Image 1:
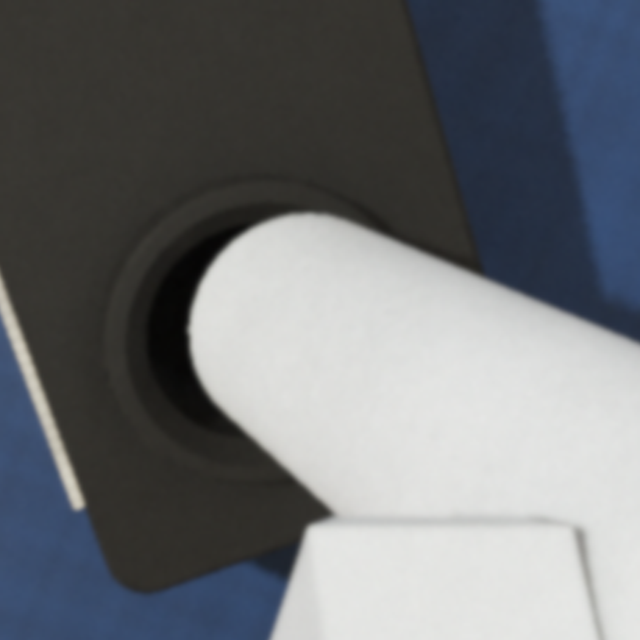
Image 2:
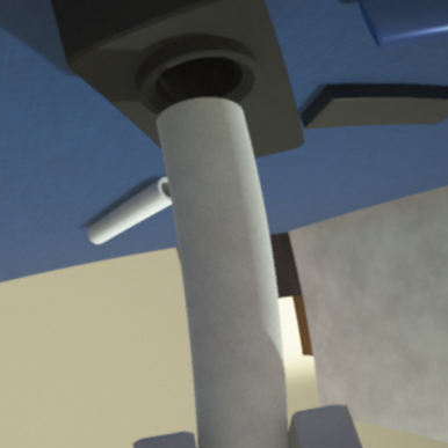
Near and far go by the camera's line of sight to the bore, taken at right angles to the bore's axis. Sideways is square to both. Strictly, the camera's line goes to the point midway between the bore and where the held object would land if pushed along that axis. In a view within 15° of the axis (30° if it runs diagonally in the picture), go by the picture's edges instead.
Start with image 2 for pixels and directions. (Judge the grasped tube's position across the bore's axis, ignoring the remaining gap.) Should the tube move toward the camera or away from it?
toward
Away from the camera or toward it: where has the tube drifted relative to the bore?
Away from it
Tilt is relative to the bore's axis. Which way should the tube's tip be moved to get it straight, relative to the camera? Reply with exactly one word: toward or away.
away
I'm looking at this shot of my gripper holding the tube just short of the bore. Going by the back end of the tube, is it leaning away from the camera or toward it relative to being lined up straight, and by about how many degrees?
Away from the camera, 1.5°
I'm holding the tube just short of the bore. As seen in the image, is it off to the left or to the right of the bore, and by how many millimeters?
To the left, 2.3 mm
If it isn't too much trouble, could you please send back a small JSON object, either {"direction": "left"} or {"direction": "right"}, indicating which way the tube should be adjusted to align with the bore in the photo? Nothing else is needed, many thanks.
{"direction": "right"}
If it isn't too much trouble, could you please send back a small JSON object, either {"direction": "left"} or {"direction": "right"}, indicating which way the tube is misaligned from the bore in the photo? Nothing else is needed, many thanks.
{"direction": "left"}
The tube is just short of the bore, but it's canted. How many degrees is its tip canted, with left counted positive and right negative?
-4.0°
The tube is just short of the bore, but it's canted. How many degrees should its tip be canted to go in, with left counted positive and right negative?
+4.0°
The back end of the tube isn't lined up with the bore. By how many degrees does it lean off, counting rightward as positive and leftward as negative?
-4.0°
